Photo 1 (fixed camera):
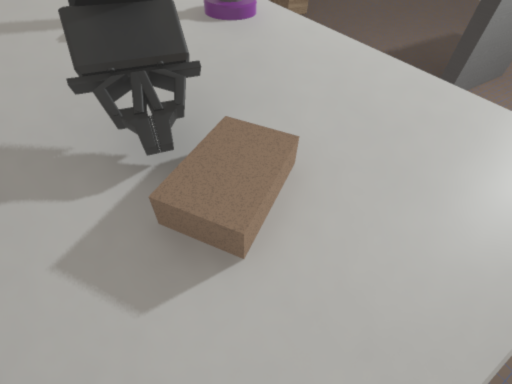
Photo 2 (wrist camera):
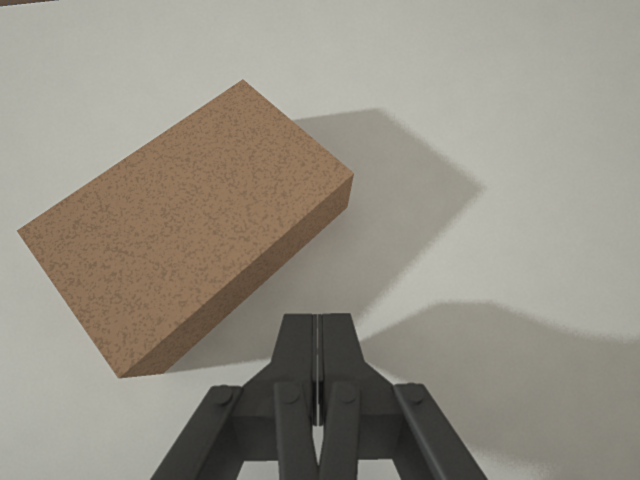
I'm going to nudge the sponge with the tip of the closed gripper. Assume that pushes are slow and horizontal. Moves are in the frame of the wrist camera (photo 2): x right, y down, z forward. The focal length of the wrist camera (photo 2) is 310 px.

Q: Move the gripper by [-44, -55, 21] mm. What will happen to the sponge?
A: It slides, and turns counterclockwise by about 15° (seen from above).

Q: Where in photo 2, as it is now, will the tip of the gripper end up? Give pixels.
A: [204, 178]

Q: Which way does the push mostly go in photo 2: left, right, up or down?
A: up

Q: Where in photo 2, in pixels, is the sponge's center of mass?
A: [205, 217]
